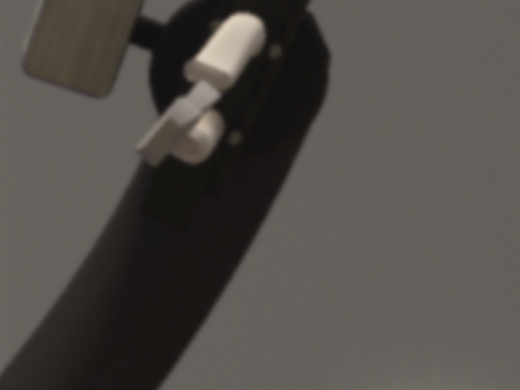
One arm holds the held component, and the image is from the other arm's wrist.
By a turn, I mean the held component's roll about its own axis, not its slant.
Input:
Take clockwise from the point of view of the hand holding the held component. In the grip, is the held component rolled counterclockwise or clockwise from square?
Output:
Counterclockwise

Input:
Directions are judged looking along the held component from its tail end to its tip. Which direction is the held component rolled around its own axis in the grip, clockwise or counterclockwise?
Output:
Counterclockwise

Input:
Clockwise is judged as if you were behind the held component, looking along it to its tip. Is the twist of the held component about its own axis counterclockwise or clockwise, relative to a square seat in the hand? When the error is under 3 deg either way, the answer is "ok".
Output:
Counterclockwise
